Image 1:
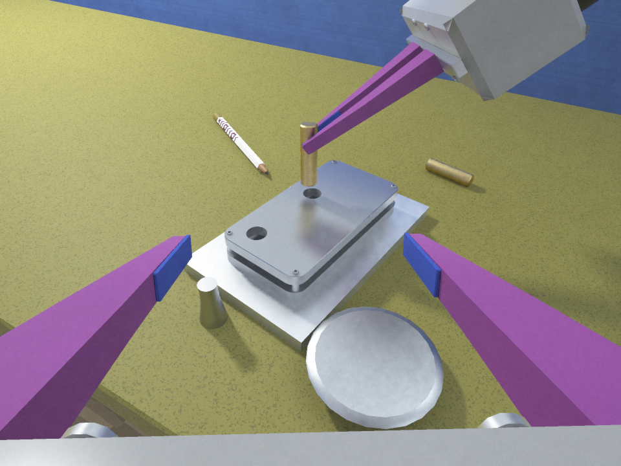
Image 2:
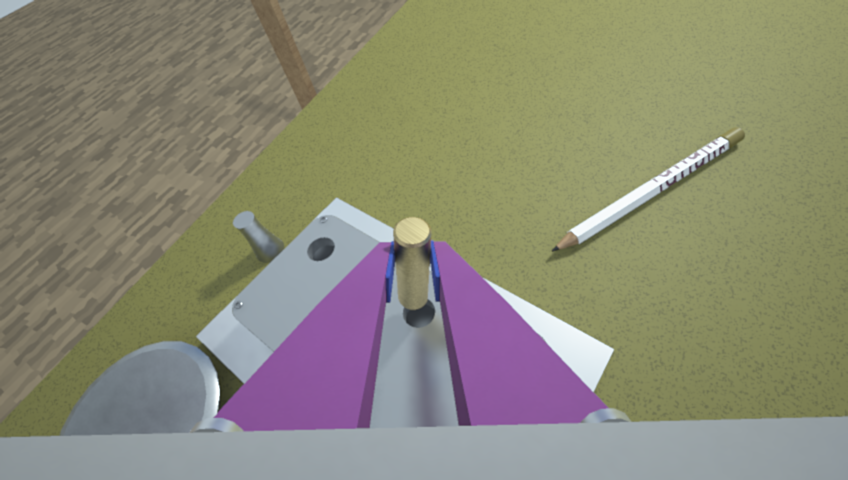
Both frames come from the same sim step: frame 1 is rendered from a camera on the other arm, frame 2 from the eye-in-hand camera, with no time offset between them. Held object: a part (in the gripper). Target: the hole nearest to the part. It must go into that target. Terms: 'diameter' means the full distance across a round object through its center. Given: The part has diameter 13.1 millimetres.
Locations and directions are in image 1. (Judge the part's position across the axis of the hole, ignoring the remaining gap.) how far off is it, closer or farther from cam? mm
closer, 1.2 mm

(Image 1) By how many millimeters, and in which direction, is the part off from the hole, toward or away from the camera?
1.2 mm toward the camera

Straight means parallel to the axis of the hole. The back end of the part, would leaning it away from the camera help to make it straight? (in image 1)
No

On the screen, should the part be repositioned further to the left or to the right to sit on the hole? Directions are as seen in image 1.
It should be repositioned further to the right.

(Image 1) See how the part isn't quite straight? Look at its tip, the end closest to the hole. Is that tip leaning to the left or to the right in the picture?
Right
